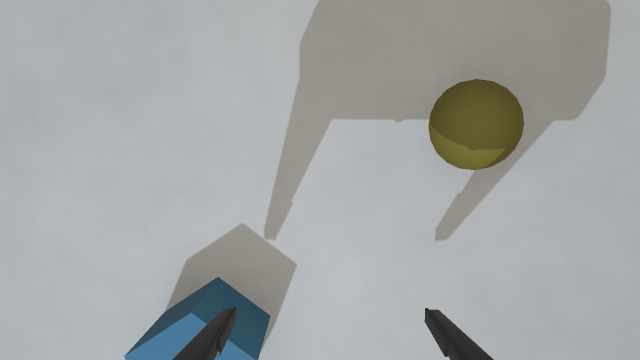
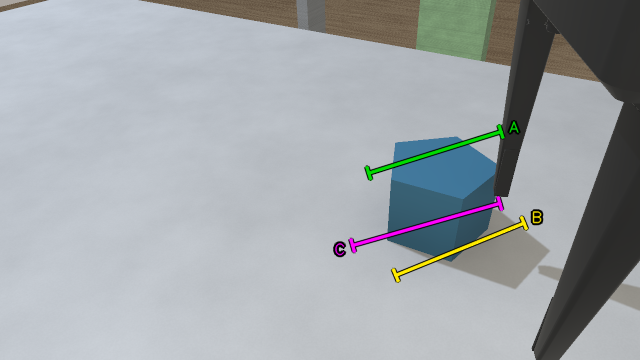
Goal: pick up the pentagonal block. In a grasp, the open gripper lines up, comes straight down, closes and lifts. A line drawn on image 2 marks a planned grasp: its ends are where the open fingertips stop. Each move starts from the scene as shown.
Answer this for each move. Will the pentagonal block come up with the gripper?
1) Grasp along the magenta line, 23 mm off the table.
No.
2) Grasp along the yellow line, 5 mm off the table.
No.
